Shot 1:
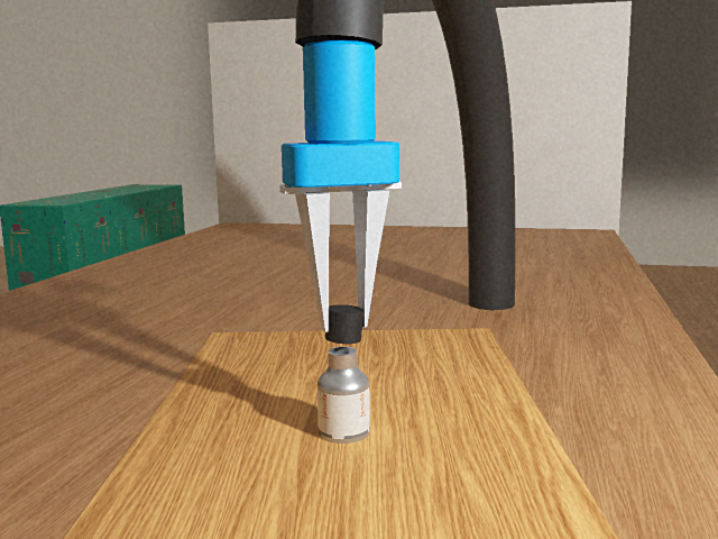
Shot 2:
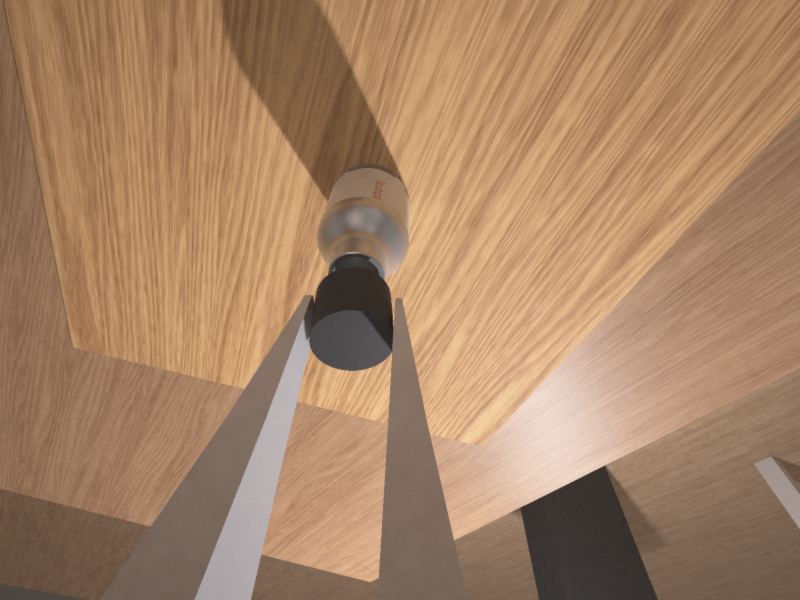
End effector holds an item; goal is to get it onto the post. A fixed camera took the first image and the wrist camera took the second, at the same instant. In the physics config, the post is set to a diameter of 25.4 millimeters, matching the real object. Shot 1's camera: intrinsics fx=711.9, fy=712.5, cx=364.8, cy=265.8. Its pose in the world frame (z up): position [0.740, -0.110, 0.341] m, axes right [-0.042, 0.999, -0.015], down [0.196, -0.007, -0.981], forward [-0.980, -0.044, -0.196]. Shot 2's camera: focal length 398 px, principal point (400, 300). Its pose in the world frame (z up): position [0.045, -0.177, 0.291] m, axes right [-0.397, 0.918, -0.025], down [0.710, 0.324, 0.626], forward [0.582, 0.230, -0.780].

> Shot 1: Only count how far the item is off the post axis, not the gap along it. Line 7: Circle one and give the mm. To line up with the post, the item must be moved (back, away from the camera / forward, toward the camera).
Back, away from the camera, 2.7 mm
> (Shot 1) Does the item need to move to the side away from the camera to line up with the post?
Yes
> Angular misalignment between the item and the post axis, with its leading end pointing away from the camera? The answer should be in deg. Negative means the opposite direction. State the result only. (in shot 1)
-1.4
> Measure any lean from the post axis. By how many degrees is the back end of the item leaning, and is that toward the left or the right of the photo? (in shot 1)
5.3°, toward the right.
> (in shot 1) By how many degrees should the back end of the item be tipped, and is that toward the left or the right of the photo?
5.3°, toward the left.
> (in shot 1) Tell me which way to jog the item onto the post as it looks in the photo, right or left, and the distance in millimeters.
Left, 0.8 millimeters
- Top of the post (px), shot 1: (342, 350)
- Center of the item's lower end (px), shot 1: (343, 339)
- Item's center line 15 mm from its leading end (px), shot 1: (344, 322)
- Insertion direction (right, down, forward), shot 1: [0.02, 0.98, 0.20]
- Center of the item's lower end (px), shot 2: (353, 297)
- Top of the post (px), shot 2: (356, 276)
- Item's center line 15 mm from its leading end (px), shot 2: (353, 321)
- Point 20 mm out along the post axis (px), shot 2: (351, 305)
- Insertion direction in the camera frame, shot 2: [0.03, -0.63, 0.78]
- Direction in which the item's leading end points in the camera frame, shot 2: [-0.07, -0.63, 0.77]
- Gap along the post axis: 11.3 mm
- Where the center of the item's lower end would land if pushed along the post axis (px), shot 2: (356, 281)
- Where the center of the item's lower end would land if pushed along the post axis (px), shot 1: (343, 351)
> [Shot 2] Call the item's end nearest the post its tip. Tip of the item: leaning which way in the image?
Left
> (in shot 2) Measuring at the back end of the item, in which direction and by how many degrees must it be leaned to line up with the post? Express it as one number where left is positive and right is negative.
+5.5°
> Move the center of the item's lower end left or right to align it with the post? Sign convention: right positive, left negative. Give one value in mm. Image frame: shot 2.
-0.5
